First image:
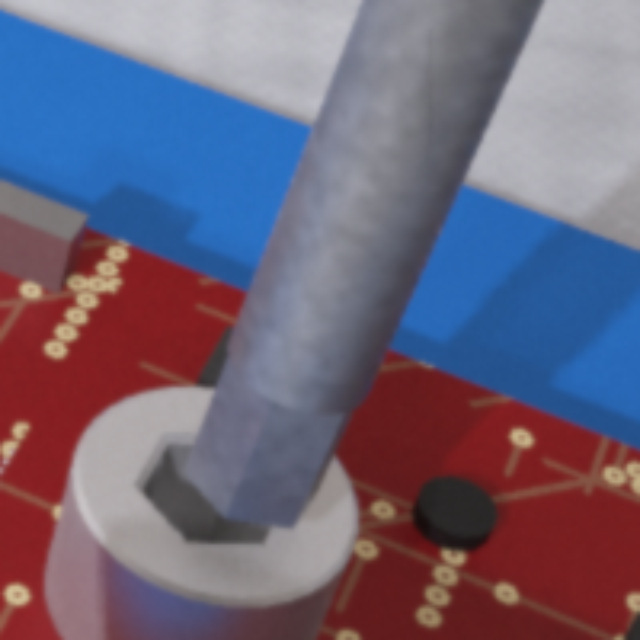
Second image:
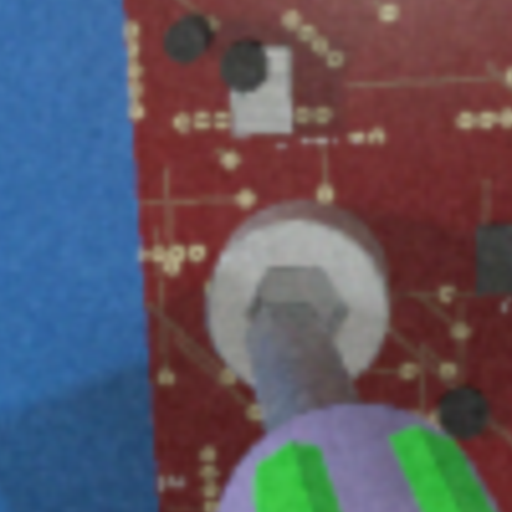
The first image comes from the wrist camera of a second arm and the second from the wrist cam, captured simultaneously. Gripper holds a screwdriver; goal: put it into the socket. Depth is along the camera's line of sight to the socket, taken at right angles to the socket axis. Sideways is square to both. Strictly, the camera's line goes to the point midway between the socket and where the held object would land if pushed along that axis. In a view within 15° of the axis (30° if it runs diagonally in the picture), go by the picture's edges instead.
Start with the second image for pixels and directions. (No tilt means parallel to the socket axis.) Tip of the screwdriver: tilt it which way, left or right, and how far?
8.9° to the right
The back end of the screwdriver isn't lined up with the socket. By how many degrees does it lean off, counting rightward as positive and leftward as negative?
+8.9°
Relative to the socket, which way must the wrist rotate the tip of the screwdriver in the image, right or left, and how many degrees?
Right, 8.9 degrees
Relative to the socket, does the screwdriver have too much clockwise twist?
Yes.
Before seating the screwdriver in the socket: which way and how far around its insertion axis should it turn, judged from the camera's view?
counterclockwise 4.4°
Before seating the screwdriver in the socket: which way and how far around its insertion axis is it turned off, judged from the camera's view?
clockwise 4.4°
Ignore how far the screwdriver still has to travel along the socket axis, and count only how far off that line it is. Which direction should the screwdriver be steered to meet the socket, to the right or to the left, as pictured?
It should be steered to the right.
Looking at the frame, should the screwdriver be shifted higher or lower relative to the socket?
Higher
